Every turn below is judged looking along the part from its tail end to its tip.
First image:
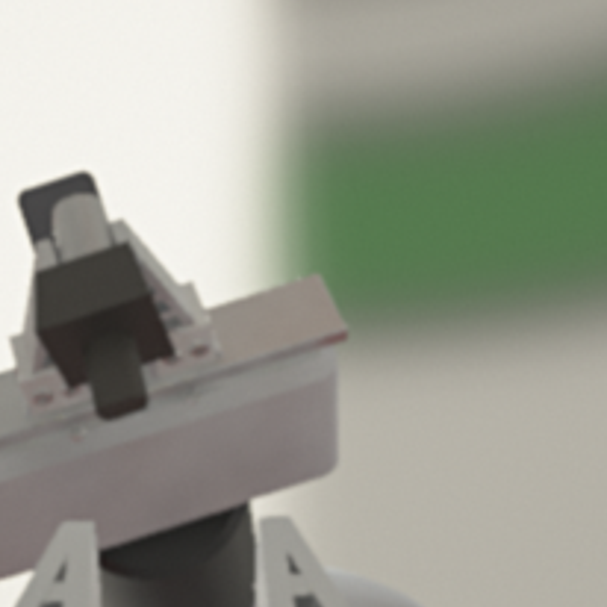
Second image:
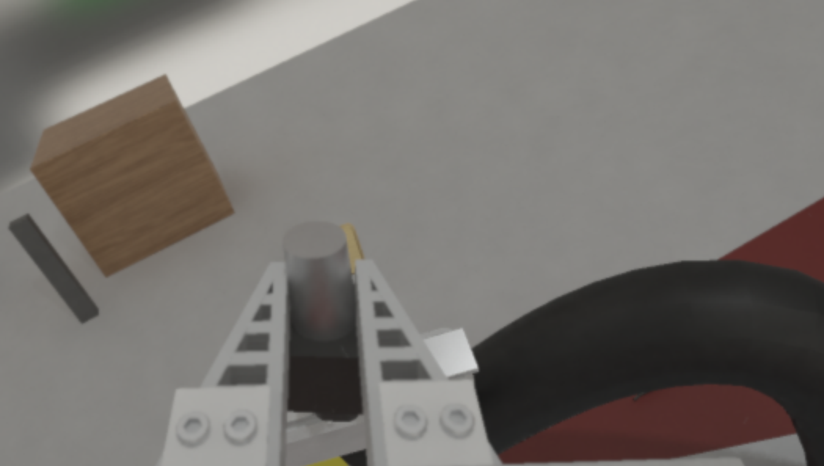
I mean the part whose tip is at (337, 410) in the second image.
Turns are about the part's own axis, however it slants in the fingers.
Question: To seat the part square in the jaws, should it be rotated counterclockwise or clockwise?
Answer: Counterclockwise
